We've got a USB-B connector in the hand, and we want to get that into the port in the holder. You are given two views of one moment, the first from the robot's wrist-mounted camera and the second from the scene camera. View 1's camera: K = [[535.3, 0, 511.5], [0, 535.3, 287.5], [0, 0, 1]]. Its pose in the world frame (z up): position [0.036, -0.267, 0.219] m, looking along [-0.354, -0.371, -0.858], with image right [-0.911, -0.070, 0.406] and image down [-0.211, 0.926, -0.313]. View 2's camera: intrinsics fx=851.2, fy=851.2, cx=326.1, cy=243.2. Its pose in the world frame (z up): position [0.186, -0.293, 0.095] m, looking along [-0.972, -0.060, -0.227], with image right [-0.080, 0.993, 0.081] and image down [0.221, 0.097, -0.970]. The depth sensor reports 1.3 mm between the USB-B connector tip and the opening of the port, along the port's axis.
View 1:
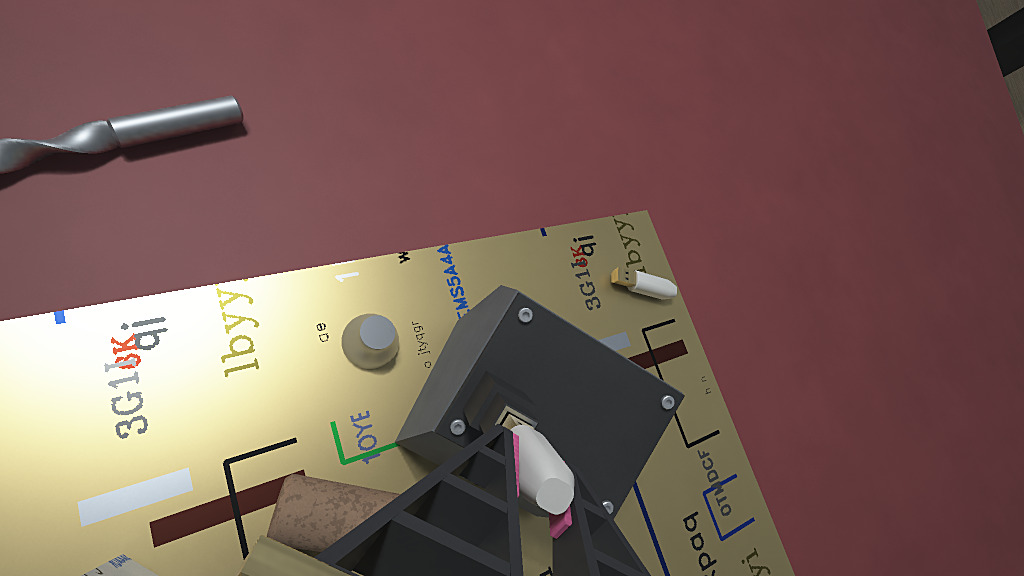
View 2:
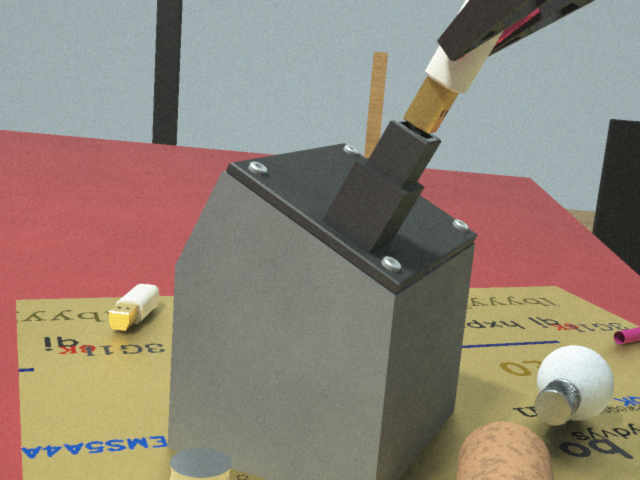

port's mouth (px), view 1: (512, 429)
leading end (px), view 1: (514, 431)
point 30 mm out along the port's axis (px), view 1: (540, 472)
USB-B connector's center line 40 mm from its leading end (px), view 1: (553, 493)
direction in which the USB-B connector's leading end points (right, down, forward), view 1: [-0.20, -0.06, 0.98]
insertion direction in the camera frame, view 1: [-0.20, -0.06, 0.98]
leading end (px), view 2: (419, 125)
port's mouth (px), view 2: (417, 130)
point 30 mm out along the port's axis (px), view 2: (481, 20)
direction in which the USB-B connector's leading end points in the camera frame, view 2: [-0.46, 0.80, 0.38]
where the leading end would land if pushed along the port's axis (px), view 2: (417, 130)
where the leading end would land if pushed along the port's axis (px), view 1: (513, 430)
